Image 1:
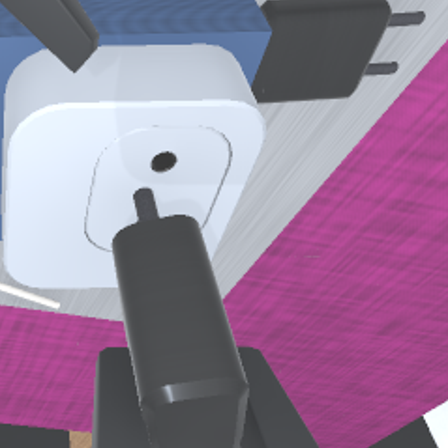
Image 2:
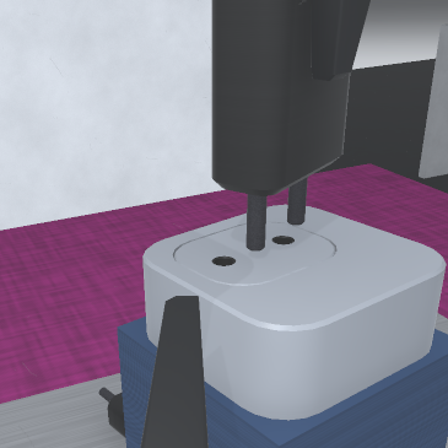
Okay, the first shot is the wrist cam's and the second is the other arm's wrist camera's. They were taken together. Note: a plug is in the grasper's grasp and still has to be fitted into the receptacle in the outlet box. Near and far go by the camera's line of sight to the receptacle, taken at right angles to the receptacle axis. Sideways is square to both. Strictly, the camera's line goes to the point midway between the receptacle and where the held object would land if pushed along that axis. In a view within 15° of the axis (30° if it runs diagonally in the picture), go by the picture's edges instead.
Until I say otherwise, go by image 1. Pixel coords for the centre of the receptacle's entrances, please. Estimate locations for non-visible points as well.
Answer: x=153, y=196
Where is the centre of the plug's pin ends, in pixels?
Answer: x=145, y=223
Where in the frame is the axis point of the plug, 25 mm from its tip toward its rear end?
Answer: x=164, y=304
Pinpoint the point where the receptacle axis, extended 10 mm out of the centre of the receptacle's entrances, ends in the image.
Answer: x=161, y=226
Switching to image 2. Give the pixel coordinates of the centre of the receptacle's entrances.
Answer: x=254, y=250
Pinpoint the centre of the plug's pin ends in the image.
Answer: x=276, y=235
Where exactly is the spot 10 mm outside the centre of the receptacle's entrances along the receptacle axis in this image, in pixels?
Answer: x=255, y=210
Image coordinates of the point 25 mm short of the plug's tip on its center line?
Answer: x=281, y=131
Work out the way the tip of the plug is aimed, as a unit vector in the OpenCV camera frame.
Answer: [0.05, 0.88, 0.48]
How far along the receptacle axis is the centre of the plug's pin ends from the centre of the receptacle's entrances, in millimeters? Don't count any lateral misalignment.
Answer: 3 mm
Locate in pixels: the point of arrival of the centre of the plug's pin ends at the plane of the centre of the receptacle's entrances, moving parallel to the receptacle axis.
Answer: x=275, y=244
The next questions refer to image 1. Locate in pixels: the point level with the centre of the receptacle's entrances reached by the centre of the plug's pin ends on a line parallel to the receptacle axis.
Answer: x=143, y=216
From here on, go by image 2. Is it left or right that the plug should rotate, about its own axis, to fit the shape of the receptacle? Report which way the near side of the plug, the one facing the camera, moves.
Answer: Left
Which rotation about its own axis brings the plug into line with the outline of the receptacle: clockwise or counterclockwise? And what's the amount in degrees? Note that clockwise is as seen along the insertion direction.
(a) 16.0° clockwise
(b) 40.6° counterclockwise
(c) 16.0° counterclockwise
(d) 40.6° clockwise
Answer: a
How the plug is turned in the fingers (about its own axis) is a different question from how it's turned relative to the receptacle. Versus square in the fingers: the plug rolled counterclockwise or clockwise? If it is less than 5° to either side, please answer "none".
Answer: Counterclockwise
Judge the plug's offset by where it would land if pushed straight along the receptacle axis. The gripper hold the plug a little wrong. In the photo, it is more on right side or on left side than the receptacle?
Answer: Right side
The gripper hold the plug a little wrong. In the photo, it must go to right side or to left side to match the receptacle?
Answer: Left side
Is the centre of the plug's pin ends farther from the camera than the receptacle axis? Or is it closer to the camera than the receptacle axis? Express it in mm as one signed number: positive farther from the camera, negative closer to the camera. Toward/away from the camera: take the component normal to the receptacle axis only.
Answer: +4
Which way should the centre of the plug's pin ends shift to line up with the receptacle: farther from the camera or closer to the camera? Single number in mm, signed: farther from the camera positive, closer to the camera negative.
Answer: -4
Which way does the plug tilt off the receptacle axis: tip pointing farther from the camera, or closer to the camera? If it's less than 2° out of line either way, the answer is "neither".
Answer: neither
